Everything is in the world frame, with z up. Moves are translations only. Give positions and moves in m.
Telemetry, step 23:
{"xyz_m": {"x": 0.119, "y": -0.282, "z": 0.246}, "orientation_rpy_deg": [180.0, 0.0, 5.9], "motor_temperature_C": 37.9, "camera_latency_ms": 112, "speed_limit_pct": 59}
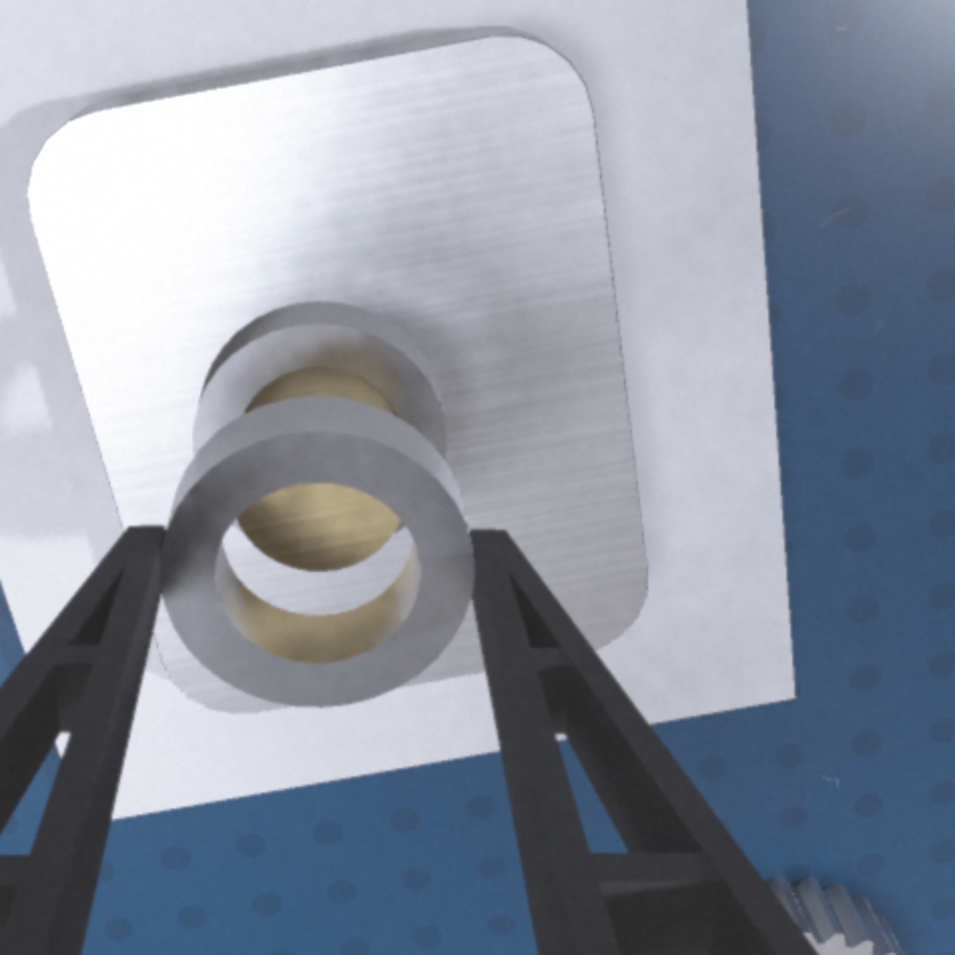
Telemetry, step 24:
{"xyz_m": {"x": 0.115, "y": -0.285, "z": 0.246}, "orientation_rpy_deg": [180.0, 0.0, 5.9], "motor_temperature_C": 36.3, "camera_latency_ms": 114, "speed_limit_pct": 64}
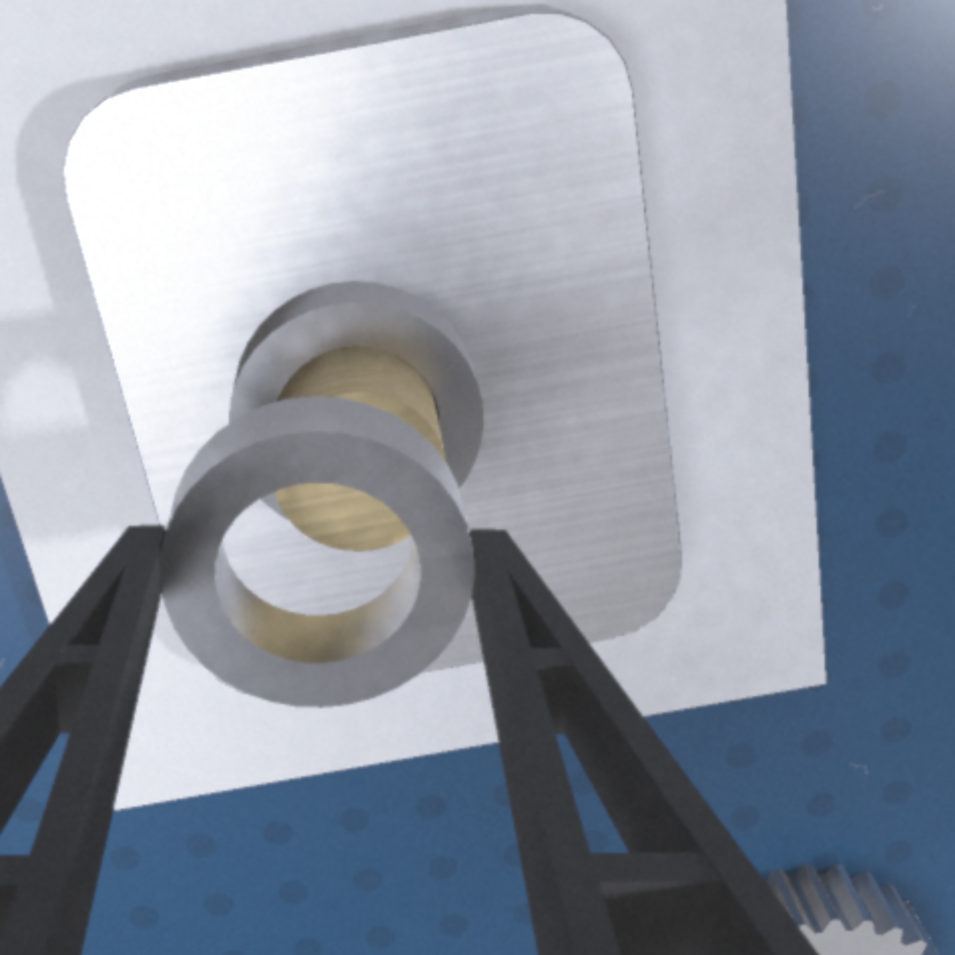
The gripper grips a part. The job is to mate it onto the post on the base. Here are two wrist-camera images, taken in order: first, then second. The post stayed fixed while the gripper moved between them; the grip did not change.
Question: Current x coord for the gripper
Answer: 0.115
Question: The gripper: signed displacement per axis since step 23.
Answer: {"x": -0.004, "y": -0.003, "z": 0.000}
